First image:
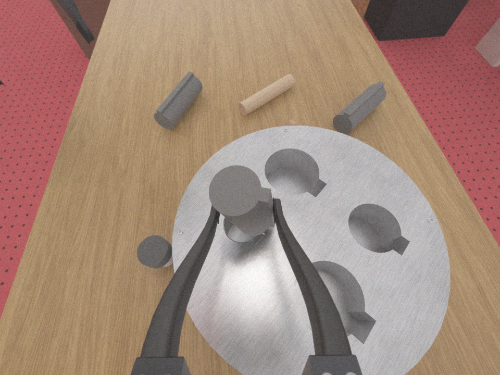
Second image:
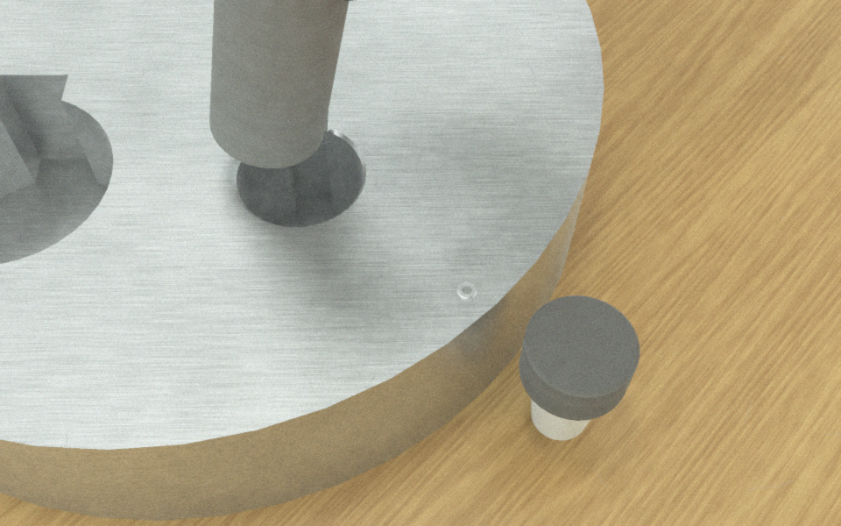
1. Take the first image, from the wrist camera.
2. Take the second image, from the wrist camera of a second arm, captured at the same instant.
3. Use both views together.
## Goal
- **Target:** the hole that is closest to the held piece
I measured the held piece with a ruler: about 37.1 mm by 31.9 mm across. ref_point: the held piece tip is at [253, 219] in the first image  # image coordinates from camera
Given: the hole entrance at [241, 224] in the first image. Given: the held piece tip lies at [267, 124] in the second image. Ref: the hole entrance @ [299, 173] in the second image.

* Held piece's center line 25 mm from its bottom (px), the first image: [250, 213]
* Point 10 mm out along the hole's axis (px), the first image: [241, 220]
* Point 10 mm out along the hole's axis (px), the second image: [295, 150]
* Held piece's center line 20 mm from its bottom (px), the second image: [273, 73]
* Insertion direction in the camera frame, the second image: [-0.01, 0.55, 0.84]
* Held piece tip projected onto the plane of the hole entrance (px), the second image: [272, 151]
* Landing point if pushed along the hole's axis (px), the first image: [253, 223]
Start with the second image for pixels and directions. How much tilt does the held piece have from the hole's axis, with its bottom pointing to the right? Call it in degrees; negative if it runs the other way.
-12
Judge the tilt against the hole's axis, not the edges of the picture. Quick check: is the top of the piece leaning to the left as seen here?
No.
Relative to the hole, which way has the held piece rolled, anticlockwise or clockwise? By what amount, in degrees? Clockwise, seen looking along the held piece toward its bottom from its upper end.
29 degrees anticlockwise
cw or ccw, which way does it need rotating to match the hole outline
cw
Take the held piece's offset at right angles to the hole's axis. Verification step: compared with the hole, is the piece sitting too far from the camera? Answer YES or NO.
YES
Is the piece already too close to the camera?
No
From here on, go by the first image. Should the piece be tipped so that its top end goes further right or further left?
right
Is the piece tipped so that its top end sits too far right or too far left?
left
